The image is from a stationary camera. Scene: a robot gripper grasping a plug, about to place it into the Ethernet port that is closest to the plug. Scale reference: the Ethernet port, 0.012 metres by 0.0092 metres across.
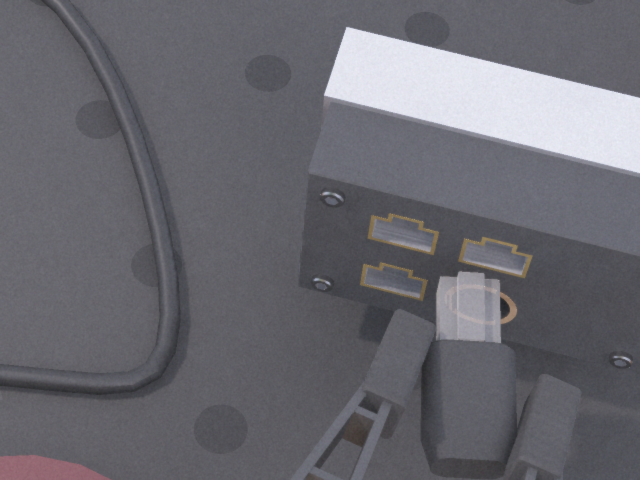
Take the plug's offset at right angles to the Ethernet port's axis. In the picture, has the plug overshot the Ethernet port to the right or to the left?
It has overshot to the left.
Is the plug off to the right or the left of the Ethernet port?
It's off to the left.
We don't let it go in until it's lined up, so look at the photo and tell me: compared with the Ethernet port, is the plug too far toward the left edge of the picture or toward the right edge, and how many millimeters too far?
Toward the left edge, 4 mm
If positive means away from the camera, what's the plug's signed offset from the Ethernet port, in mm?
+3 mm
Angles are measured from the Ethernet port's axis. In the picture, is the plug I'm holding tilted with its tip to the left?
Yes
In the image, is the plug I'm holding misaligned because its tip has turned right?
No
